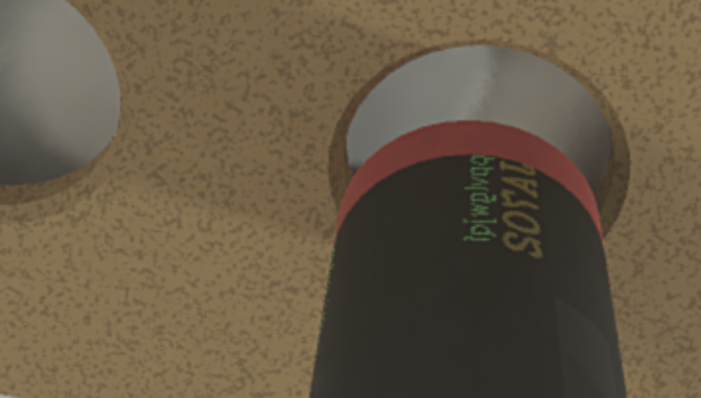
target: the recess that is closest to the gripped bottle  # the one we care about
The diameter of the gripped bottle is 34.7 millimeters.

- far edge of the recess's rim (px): (479, 283)
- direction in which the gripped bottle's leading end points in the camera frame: [0.00, -0.40, 0.92]
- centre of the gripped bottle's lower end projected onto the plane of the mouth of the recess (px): (468, 176)
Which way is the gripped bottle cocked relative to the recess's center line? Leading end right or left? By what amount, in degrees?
0 degrees
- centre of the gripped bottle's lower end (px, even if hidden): (468, 222)
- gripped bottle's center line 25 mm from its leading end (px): (468, 356)
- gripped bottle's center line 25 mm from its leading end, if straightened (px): (468, 356)
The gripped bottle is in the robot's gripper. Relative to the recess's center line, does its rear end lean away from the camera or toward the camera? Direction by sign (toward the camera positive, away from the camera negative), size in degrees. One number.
0
